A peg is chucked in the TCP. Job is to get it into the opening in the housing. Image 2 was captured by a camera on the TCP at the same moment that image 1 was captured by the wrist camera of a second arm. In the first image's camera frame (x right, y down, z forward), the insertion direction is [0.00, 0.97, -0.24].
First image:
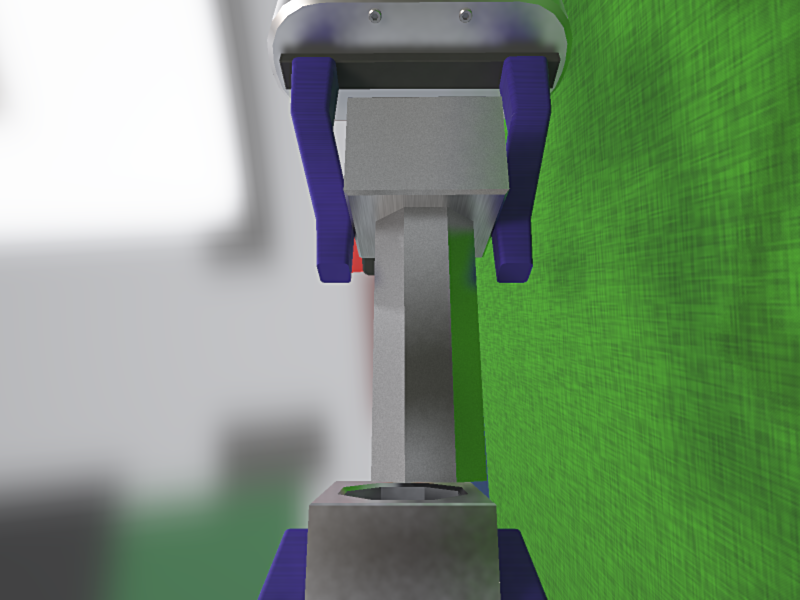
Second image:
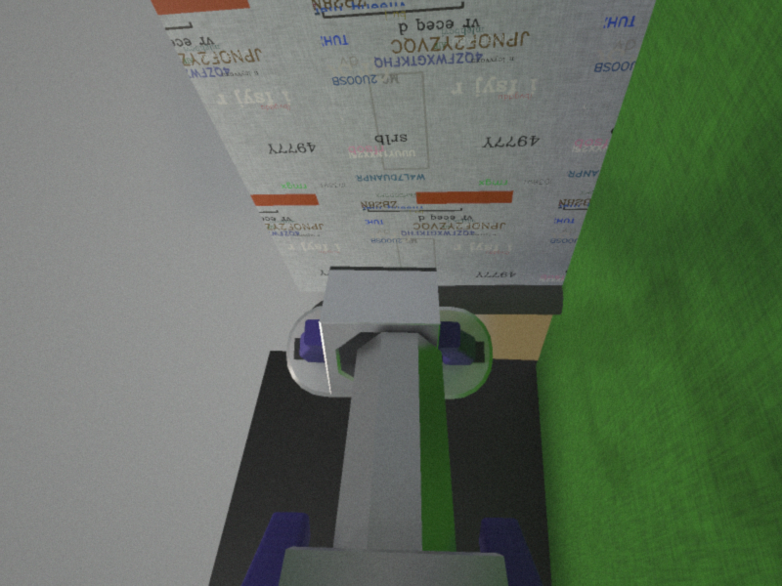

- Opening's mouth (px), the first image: (402,490)
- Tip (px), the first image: (428,480)
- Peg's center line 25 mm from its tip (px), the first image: (426,383)
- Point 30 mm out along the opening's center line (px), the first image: (402,371)
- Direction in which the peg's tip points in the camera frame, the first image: [0.00, 0.95, -0.31]
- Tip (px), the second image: (399,362)
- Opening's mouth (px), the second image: (380,362)
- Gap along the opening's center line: 2 mm
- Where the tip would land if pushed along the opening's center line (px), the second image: (399,358)
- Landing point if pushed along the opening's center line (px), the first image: (428,488)

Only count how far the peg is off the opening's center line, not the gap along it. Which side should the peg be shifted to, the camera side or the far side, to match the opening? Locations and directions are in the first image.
The camera side, 3 mm.

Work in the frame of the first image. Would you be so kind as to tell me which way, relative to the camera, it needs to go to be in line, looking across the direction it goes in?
Toward the camera

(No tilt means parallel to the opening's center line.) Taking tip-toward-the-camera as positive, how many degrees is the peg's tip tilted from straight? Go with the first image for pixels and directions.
4 degrees

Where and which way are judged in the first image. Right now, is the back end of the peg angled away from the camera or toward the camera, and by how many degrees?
Away from the camera, 4 degrees
